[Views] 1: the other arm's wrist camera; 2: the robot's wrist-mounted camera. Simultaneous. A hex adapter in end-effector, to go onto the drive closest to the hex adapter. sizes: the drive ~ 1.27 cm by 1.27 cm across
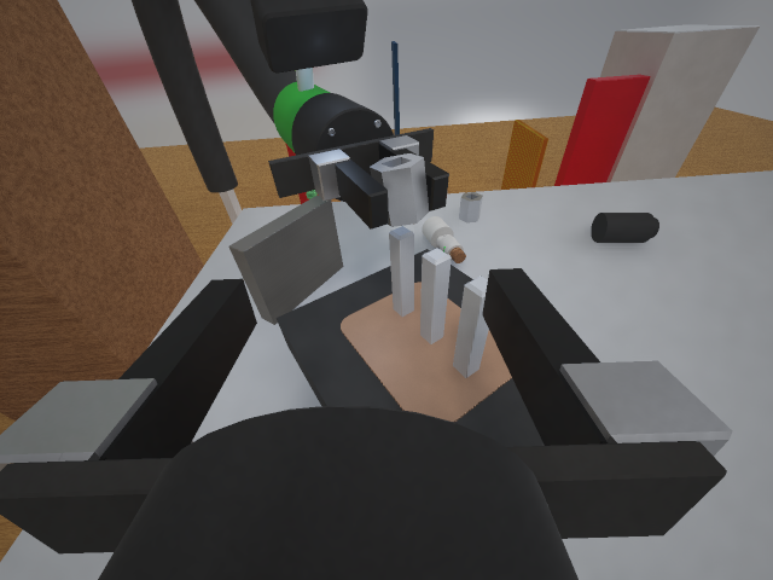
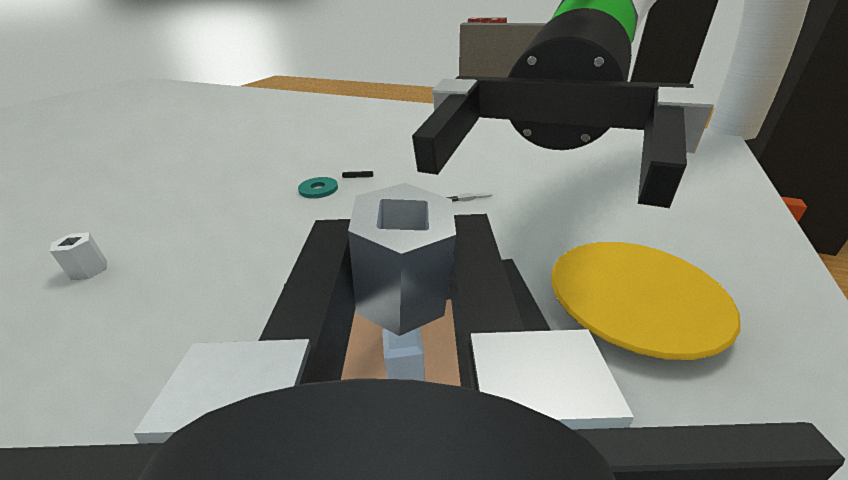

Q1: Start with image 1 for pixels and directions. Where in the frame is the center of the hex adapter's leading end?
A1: (404, 215)

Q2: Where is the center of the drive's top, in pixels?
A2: (401, 230)

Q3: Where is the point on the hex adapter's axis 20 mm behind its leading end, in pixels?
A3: (399, 183)

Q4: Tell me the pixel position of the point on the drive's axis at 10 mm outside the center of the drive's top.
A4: (401, 216)

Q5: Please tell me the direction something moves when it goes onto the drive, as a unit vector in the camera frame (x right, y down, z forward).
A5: [0.06, 0.75, 0.66]

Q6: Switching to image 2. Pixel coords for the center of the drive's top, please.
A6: (402, 336)

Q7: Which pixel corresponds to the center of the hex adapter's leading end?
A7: (401, 296)

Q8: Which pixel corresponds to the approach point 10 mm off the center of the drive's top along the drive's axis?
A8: (400, 314)

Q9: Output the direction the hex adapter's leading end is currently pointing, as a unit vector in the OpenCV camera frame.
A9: [-0.06, 0.76, 0.65]

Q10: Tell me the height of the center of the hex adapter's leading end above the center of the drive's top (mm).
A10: 13.1 mm

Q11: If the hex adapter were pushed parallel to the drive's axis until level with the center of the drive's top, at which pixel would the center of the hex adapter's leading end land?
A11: (403, 324)

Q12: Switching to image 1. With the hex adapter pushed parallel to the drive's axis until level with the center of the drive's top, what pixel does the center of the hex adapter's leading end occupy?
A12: (404, 234)

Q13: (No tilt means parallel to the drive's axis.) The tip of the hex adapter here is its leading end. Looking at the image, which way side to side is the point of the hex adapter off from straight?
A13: Right

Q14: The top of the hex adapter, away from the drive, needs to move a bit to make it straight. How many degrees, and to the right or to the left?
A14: 7° to the right

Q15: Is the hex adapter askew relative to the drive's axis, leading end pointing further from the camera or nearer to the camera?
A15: nearer

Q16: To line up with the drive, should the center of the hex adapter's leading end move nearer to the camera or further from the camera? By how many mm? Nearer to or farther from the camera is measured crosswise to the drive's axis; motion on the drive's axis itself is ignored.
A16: further, 4.6 mm

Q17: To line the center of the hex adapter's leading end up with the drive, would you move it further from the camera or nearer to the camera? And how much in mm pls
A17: further, 4.6 mm

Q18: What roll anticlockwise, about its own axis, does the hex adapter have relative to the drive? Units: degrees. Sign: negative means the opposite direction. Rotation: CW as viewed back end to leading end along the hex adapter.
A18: -7

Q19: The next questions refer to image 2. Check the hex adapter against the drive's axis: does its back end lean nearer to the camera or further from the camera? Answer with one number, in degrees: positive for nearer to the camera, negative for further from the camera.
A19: 6

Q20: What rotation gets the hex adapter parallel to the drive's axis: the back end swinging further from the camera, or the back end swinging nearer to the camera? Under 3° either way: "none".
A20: further

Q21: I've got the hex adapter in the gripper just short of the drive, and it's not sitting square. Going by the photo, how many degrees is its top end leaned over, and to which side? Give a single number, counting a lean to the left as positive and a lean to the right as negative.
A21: -4°

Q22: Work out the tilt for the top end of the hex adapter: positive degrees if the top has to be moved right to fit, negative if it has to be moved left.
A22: -4°
